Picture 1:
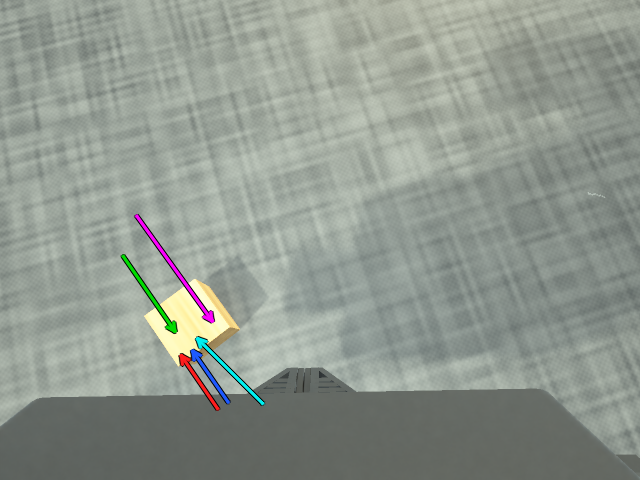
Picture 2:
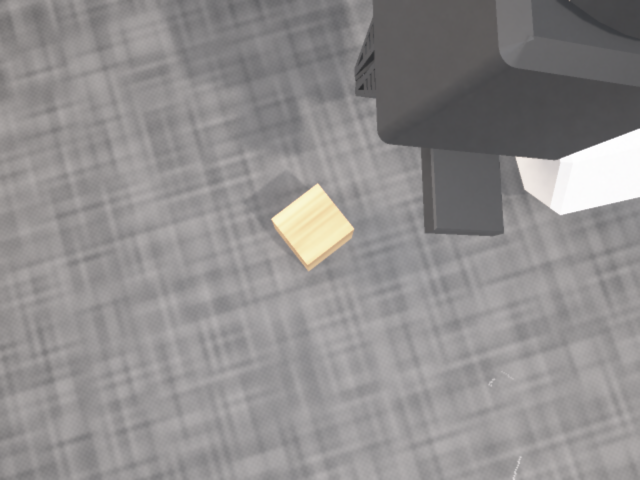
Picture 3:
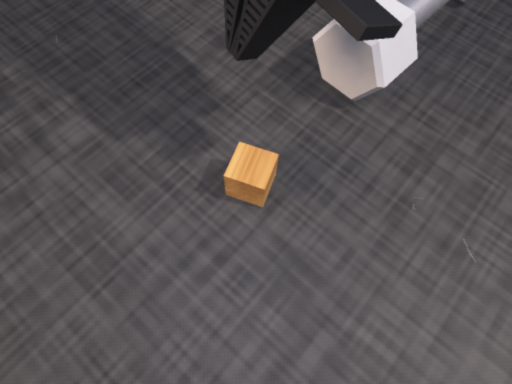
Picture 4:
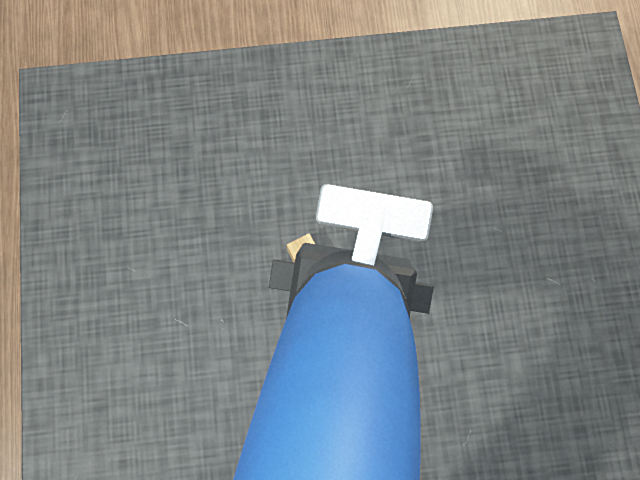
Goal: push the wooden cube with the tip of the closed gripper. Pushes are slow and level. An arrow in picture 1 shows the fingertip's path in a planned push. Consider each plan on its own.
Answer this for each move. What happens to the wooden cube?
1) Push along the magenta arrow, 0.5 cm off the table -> It slides, and turns clockwise by about 35° (seen from above).
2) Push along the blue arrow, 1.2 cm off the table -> It slides, and turns clockwise by about 30° (seen from above).
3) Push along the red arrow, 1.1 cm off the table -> It slides, and turns clockwise by about 30° (seen from above).
